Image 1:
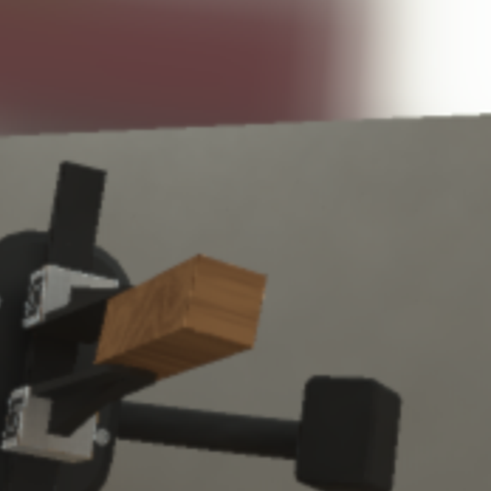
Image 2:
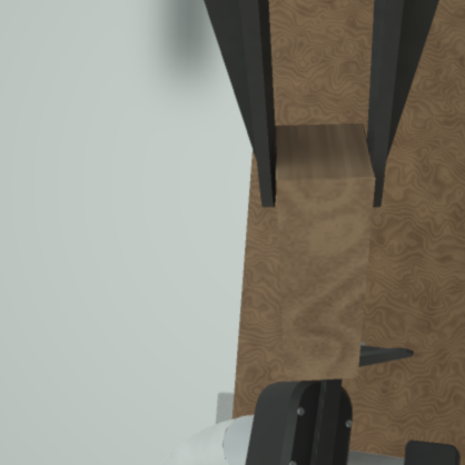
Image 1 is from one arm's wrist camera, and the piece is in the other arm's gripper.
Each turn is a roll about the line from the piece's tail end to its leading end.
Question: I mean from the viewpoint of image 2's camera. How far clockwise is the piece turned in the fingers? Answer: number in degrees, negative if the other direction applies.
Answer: -4

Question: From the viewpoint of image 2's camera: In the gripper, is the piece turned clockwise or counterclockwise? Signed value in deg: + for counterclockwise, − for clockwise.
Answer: 4
